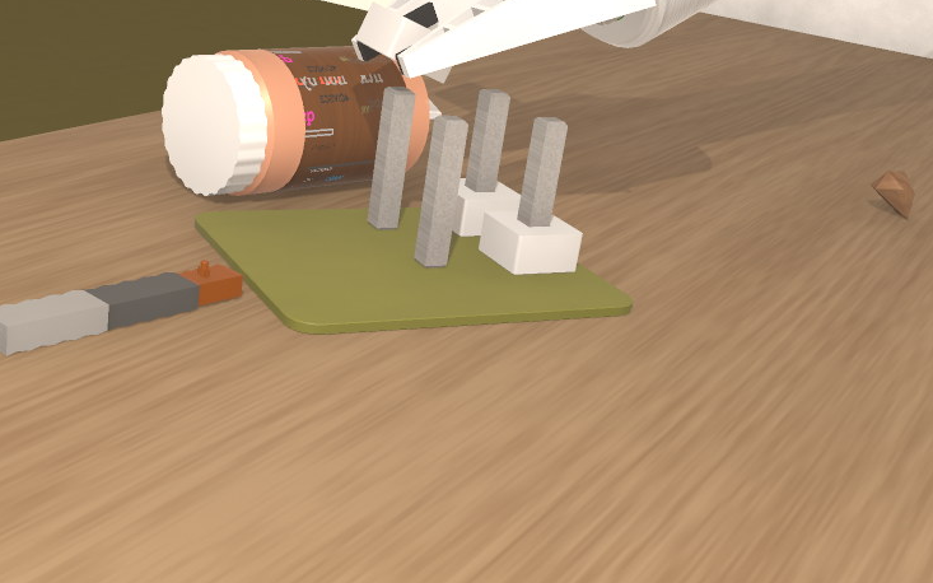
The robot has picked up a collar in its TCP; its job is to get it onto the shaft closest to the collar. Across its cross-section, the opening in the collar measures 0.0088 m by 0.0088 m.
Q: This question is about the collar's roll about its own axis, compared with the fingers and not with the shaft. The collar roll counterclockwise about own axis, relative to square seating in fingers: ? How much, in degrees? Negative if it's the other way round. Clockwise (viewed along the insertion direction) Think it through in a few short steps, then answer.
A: Across its lower end, its midline runs from (369, 47) to (427, 74)
Square in the fingers, that would run from (369, 47) to (427, 75)
So it's rolled about 1° counterclockwise
Answer: 1
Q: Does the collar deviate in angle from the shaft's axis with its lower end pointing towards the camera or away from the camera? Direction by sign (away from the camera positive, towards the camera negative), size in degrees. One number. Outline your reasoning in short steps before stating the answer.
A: If it were straight, the collar would be seen about 79° from end-on
It's seen about 89° from end-on
Its back end leans 89 - 79 = 10° away from the camera, so its lower end points towards the camera
Answer: -10
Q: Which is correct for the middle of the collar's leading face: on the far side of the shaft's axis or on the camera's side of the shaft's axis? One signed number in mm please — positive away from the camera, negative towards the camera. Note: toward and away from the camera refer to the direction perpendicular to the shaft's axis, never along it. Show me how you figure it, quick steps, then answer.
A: Lower end at (399, 61), shaft at (400, 88)
Gap along the axis ≈ 9.3 mm
Pushed straight on, it lands at (395, 87)
Its miss has a component of 0.1 px away from the camera
Scale that way ≈ 0.6 px/mm
Offset = 0.1 / 0.6 = 0.2 mm
Answer: 0.2
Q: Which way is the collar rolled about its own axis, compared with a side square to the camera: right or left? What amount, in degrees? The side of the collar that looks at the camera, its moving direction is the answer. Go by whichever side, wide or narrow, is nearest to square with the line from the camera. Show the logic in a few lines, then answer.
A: Across its lower end, its midline runs from (369, 47) to (427, 74)
Square to the camera, that would run from (365, 44) to (432, 77)
So it's rolled about 31° right
Answer: 31 deg right
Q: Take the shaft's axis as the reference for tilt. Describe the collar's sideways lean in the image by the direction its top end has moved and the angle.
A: Right, 18°
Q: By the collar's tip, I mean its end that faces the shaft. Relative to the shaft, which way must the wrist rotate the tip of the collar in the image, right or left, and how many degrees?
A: Right, 18 degrees
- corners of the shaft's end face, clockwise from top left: (388, 86), (404, 86), (412, 91), (396, 90)
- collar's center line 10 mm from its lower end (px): (411, 34)
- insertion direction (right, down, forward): [-0.12, 0.92, 0.38]
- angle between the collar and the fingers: 41 deg
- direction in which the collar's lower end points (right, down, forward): [-0.44, 0.88, 0.21]
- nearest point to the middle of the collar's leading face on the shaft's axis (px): (404, 62)
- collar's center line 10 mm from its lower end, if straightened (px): (402, 32)
